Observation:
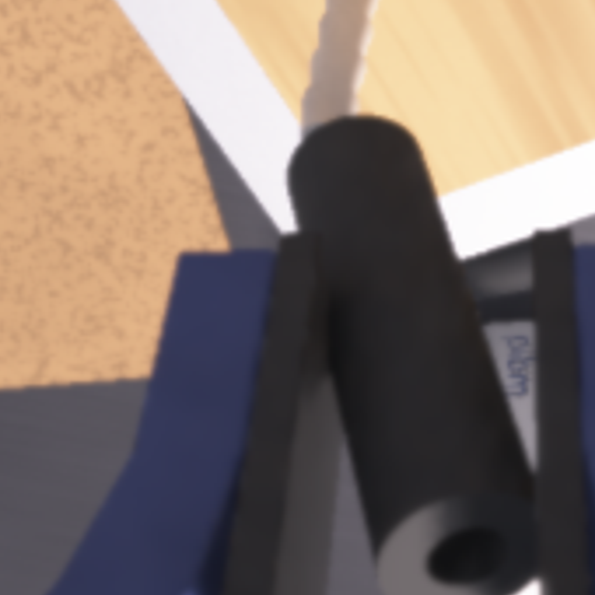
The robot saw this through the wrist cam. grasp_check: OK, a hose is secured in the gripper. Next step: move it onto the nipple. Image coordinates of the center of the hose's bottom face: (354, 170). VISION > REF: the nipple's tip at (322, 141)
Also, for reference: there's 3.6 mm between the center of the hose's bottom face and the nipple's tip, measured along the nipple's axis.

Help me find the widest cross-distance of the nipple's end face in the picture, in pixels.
47 px
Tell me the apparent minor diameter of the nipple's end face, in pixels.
37 px
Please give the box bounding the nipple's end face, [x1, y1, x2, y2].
[299, 122, 345, 160]
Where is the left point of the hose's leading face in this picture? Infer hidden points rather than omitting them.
(285, 167)
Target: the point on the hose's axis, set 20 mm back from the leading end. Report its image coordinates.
(409, 356)
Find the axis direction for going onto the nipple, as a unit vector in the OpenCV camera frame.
[0.03, -0.62, 0.78]
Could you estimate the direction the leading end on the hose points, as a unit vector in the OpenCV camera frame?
[-0.25, -0.59, 0.77]
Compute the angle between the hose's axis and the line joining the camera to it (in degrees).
37°
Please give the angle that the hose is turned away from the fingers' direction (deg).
14°
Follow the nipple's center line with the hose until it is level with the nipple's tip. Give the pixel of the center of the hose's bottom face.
(360, 139)
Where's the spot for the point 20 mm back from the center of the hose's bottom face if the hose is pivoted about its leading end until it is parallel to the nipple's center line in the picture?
(320, 366)
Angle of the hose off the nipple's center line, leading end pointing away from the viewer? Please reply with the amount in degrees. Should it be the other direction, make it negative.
+4
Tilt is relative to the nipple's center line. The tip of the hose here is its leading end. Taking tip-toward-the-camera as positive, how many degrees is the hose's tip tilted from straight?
-4 degrees
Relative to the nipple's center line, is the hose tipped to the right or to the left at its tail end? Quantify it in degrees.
Right, 15°
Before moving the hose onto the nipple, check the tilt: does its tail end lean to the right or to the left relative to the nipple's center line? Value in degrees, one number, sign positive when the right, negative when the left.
+15
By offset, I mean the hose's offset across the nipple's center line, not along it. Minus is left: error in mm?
2.6 mm
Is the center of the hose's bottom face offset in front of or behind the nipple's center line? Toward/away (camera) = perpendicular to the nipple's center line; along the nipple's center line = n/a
In front
